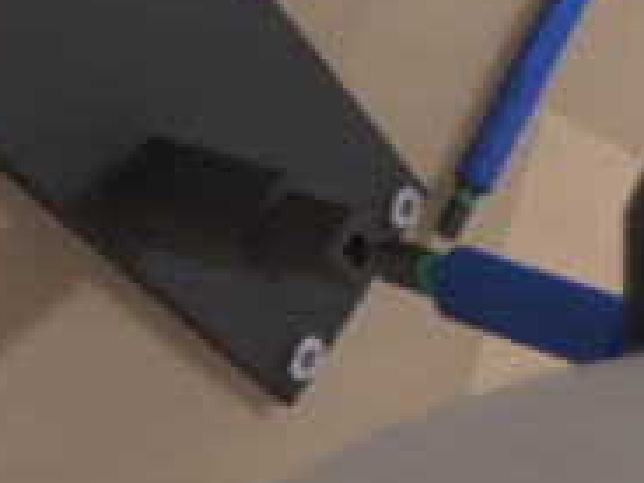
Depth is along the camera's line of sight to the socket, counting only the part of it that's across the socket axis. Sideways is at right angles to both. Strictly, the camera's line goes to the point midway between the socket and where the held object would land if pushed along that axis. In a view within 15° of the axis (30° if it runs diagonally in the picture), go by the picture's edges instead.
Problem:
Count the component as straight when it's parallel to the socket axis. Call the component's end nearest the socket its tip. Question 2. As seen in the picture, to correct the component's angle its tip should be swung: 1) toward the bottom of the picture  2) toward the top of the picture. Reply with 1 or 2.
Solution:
1
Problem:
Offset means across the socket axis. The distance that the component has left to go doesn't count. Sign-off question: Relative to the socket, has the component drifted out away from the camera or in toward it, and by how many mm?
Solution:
In toward the camera, 19.6 mm
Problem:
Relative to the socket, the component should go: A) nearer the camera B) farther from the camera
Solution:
B
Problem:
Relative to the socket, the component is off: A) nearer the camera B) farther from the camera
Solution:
A
